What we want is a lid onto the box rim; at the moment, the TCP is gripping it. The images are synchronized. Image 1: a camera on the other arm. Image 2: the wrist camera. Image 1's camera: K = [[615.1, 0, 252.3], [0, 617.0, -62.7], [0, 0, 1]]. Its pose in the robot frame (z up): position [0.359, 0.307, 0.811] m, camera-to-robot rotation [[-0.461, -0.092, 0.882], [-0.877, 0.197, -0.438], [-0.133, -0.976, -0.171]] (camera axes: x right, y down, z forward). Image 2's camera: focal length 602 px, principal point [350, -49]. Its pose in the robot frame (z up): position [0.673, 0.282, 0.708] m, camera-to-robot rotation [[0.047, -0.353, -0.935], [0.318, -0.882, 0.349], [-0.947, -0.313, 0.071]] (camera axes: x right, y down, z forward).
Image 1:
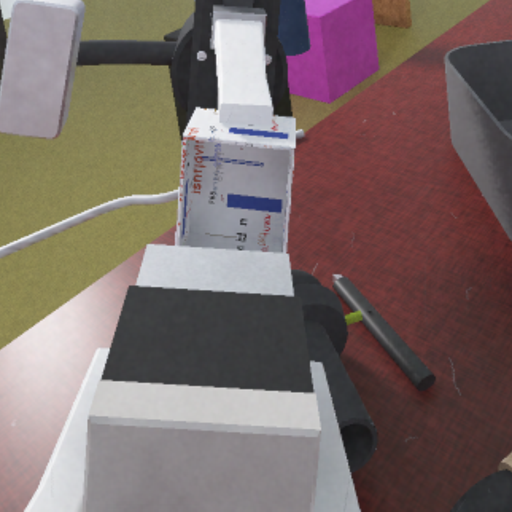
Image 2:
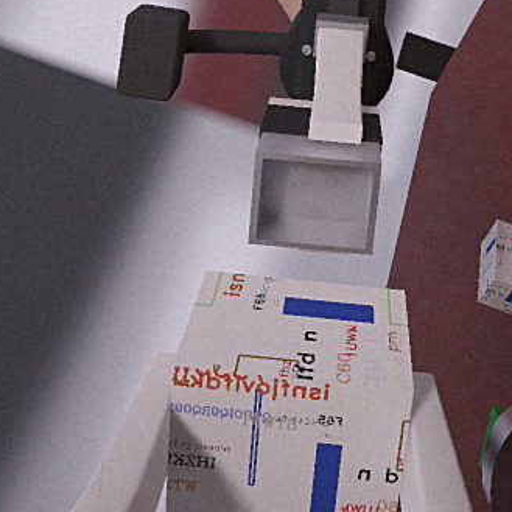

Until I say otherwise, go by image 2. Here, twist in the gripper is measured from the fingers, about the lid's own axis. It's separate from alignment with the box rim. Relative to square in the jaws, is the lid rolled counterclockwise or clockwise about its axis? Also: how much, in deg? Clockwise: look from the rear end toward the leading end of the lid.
0 degrees
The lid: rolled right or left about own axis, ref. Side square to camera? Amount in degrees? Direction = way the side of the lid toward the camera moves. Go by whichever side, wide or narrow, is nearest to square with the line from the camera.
left, 1 degree
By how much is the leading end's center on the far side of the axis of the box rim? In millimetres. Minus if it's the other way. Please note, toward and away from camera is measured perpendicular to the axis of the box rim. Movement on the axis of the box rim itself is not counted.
3.7
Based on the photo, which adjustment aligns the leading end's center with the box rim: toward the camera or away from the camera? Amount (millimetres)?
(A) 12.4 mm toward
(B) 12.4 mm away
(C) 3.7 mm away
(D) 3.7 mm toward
D
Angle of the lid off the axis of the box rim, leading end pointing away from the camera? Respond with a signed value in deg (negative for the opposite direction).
-5
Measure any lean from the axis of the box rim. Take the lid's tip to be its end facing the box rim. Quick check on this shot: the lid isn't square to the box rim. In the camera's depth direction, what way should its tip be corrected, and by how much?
Away from the camera, 5°
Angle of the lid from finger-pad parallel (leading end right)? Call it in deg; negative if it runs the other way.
1
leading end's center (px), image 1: [233, 210]
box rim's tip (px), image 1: [211, 336]
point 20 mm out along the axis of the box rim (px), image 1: [215, 279]
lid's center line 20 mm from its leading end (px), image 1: [239, 179]
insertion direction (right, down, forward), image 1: [0.01, 0.06, -1.00]
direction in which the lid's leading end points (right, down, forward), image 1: [-0.08, 0.07, -0.99]
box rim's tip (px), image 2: [314, 204]
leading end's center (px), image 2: [299, 346]
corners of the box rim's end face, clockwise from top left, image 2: [255, 151], [382, 163], [372, 255], [247, 243]
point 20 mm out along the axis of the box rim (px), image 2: [310, 241]
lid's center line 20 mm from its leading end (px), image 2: [288, 435]
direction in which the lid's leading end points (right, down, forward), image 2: [0.02, -0.19, 0.98]
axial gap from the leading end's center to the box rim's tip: 53.5 mm
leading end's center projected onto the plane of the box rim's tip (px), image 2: [312, 215]
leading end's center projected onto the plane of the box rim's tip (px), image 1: [228, 337]
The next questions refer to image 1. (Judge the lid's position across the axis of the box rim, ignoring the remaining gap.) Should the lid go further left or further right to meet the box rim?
left
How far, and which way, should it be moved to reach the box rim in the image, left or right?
3.7 mm left
